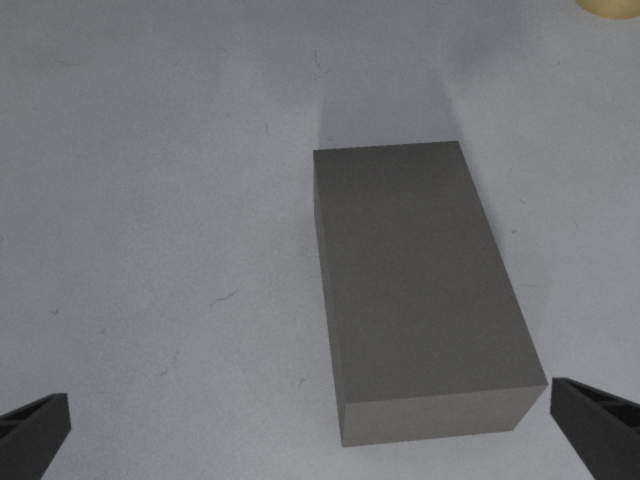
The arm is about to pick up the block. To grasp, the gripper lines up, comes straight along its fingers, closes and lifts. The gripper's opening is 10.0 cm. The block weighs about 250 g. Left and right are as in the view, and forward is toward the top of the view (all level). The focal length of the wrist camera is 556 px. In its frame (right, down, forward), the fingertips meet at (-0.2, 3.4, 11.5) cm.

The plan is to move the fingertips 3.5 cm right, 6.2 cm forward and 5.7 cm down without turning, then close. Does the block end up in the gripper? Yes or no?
Yes
